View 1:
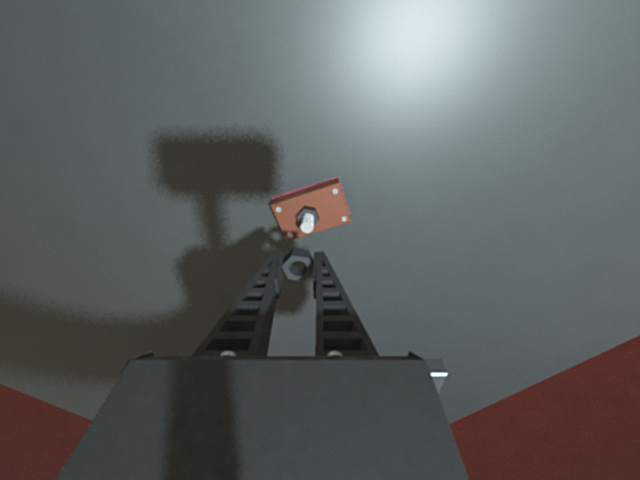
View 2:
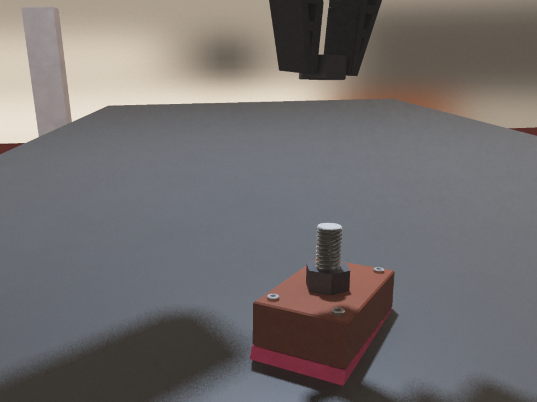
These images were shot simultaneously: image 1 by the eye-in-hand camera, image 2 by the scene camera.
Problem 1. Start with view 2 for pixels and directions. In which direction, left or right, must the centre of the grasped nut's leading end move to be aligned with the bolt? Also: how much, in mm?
right, 5.1 mm
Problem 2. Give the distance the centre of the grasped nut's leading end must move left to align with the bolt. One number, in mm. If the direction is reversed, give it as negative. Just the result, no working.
-5.1
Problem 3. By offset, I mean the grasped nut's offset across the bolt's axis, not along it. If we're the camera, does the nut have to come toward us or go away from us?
toward us
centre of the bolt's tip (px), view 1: [307, 227]
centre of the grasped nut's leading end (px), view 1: [299, 260]
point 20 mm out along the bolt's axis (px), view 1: [305, 239]
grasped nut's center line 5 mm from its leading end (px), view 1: [298, 265]
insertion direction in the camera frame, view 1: [0.00, -0.47, 0.88]
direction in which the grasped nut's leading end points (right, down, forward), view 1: [0.00, -0.47, 0.88]
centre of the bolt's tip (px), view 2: [329, 225]
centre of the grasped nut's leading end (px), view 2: [321, 79]
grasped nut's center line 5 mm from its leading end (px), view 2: [322, 65]
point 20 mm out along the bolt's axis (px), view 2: [331, 174]
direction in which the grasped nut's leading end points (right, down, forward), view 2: [-0.02, 0.98, 0.20]
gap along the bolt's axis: 55.4 mm
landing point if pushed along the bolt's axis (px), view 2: [316, 224]
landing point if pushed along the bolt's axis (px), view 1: [303, 221]
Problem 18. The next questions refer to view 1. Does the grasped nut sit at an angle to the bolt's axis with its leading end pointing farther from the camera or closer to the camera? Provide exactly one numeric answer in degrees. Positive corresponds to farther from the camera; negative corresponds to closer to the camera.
0
